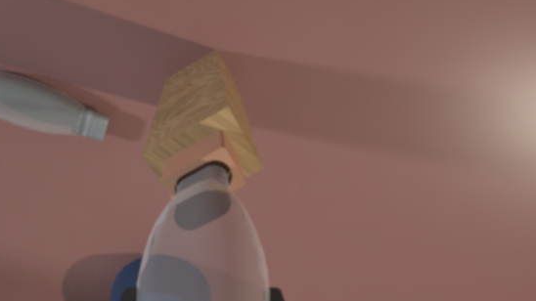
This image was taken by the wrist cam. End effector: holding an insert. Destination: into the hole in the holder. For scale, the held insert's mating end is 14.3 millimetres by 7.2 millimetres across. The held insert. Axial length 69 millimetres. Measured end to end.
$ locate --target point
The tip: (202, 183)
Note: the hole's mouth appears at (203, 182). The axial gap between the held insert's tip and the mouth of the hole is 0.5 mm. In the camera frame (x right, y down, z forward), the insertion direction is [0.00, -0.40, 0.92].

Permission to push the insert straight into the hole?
Yes. It's lined up and straight, so guide it straight in.
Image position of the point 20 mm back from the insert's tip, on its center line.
(202, 219)
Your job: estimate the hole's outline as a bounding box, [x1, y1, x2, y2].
[174, 160, 232, 204]
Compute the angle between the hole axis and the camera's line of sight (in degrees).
24°
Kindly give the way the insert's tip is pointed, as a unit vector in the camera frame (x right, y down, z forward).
[0.00, -0.40, 0.92]
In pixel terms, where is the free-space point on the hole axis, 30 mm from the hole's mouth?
(203, 241)
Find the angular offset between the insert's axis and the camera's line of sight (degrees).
24°
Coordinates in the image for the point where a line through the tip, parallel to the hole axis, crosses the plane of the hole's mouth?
(202, 182)
